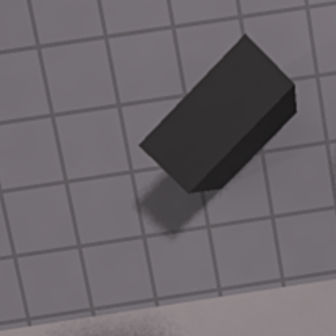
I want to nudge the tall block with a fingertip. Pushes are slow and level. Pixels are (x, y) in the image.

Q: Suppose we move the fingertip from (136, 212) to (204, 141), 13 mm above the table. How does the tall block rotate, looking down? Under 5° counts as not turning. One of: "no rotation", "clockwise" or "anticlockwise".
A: clockwise
